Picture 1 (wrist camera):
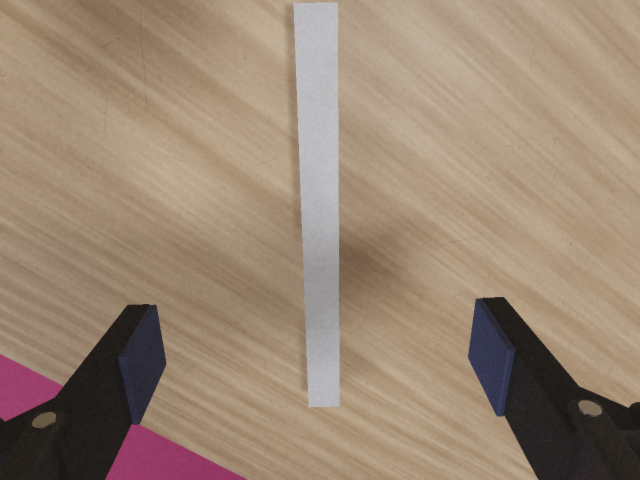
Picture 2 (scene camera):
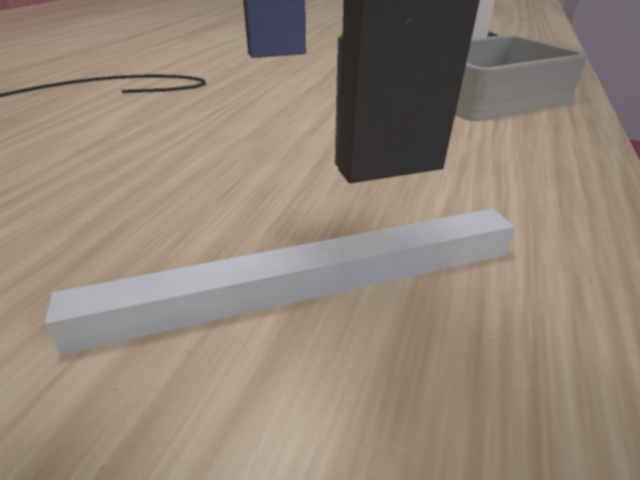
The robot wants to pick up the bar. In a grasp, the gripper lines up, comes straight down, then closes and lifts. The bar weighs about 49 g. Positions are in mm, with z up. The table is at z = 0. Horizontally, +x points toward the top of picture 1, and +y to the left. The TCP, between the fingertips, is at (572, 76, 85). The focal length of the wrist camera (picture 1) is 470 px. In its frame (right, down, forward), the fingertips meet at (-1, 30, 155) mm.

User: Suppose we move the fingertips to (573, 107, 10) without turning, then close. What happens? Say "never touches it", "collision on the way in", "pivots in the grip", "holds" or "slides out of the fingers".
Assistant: holds

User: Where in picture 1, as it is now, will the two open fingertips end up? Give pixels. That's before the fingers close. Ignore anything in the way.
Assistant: (143, 242) and (357, 238)

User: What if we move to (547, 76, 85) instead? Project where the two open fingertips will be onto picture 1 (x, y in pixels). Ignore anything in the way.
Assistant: (171, 394) and (462, 388)

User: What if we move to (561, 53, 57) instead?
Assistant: (244, 316) and (501, 311)

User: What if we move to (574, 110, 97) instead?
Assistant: (37, 354) and (372, 347)

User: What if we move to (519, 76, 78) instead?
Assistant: (185, 440) and (448, 434)
